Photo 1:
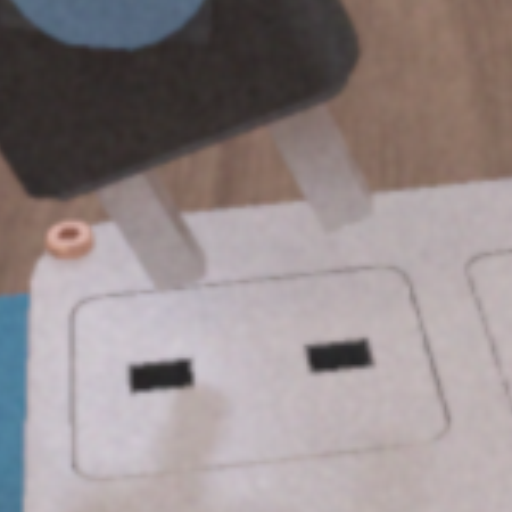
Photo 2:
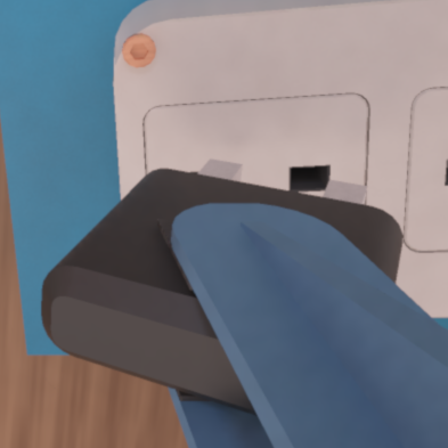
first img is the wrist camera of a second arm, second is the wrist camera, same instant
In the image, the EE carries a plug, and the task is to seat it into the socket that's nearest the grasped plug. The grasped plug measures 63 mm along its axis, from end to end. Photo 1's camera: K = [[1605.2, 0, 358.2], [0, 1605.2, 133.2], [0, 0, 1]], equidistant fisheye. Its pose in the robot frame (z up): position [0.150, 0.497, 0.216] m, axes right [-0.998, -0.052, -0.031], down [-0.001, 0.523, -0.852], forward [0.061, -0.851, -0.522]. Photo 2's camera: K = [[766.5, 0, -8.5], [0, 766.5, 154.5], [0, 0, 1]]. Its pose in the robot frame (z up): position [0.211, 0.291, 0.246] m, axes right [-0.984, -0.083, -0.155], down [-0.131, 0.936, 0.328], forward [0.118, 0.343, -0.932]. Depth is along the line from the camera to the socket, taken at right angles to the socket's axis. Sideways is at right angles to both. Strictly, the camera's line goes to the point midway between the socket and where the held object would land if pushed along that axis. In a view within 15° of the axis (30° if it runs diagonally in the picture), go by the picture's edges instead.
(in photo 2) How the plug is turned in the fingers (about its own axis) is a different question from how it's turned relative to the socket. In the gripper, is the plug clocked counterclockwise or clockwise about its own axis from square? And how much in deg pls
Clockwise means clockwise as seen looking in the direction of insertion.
clockwise, 1 degree

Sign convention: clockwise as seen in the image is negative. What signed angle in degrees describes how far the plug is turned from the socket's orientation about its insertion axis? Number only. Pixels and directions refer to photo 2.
-6

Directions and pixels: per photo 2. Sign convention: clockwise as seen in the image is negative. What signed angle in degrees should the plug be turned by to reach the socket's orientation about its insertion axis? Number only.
6

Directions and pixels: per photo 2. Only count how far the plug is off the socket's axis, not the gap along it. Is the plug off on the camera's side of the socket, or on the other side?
the camera's side

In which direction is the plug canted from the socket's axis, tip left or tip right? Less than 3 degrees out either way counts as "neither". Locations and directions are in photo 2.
right

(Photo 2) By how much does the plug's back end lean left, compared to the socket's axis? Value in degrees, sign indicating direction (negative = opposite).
19
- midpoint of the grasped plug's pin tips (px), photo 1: [266, 248]
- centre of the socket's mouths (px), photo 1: [250, 365]
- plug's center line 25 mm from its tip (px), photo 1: [173, 87]
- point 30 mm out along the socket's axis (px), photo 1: [231, 159]
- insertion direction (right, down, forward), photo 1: [0.03, 0.85, 0.52]
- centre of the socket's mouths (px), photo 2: [253, 181]
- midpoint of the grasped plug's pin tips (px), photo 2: [284, 180]
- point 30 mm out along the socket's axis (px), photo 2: [282, 244]
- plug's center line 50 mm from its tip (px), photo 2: [213, 307]
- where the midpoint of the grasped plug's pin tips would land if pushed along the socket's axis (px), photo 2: [271, 156]
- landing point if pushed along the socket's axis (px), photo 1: [273, 336]
